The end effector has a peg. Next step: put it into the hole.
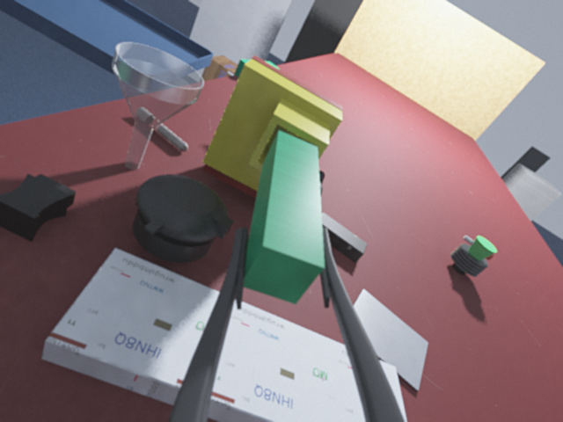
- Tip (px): (289, 156)
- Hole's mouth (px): (286, 154)
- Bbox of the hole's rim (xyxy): [257, 124, 317, 182]
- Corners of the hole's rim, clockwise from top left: (277, 124), (317, 147), (295, 182), (257, 162)
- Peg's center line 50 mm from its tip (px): (285, 210)
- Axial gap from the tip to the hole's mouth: 10 mm
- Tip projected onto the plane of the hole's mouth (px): (291, 149)
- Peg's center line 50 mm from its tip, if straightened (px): (277, 199)

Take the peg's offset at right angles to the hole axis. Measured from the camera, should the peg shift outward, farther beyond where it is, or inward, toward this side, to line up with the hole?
Outward

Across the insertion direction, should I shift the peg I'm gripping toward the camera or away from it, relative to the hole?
I should shift it away from the camera.

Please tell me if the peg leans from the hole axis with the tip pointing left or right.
Left

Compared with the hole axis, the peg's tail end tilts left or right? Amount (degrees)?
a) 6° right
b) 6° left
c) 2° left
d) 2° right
a

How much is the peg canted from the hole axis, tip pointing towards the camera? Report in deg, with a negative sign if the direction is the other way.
5

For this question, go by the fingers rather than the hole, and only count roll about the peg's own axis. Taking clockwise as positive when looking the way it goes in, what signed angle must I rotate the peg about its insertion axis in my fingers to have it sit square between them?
-25°

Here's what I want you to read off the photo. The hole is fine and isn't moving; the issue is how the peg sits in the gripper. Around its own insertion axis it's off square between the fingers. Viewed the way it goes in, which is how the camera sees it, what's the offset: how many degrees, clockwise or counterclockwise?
25 degrees clockwise
